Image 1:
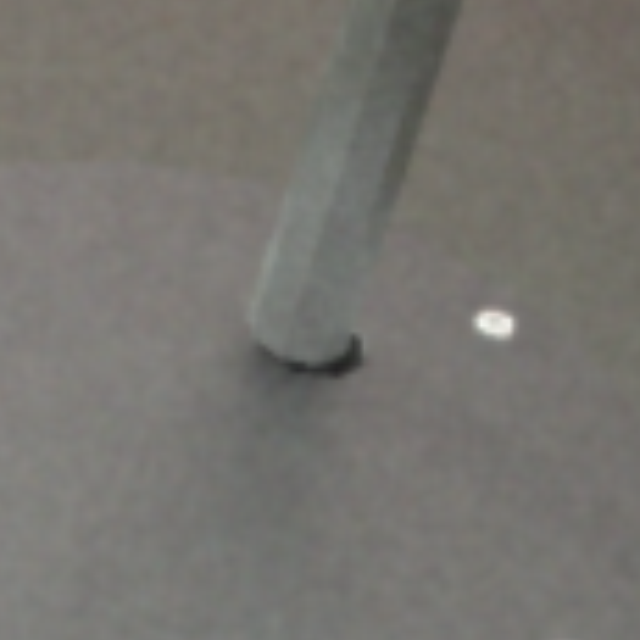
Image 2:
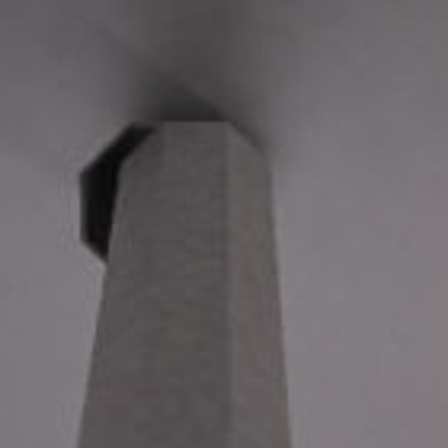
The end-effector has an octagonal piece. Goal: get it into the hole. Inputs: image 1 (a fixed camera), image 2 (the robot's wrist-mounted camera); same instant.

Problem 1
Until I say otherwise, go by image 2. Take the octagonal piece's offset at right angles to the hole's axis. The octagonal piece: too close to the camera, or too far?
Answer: Too close
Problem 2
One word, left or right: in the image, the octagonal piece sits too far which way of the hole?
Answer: right
